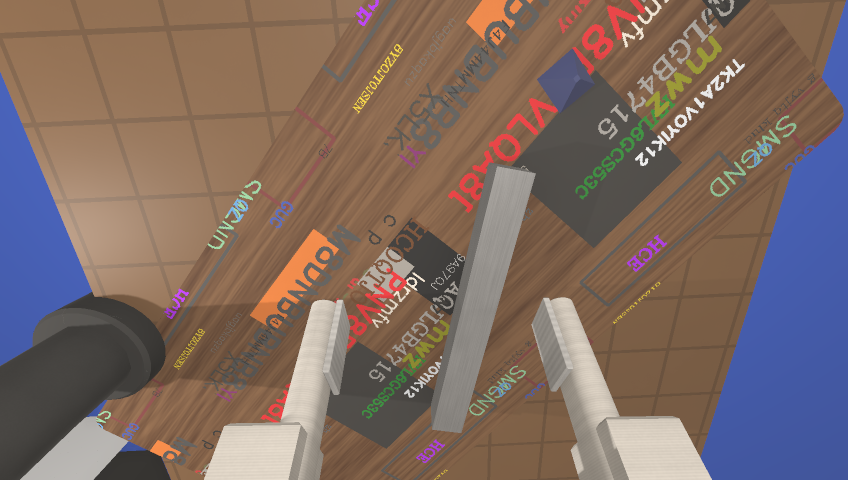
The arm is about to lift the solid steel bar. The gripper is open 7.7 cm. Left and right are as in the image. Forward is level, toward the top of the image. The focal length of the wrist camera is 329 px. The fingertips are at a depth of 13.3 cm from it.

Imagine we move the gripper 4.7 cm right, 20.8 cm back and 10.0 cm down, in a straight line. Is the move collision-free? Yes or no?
Yes
